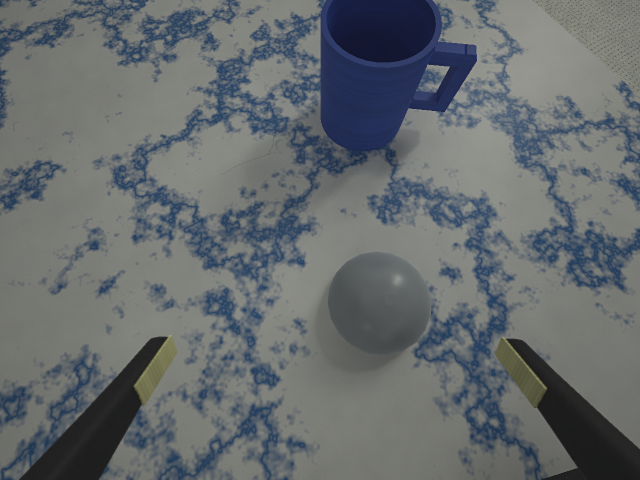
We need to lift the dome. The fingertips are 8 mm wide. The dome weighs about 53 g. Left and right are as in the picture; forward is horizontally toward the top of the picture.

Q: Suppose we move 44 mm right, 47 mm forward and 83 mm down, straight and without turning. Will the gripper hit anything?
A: No.

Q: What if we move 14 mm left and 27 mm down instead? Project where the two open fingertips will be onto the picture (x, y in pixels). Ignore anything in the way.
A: (178, 335) and (425, 336)

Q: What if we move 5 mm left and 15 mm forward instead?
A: (167, 299) and (476, 301)

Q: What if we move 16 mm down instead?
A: (197, 338) and (470, 339)

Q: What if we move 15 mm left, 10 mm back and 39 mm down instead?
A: (185, 354) and (414, 356)

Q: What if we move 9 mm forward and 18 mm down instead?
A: (201, 315) and (465, 316)

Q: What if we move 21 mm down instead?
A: (201, 337) and (464, 338)

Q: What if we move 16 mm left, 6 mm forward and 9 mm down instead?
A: (148, 322) and (438, 323)

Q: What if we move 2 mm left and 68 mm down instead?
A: (233, 328) and (417, 329)
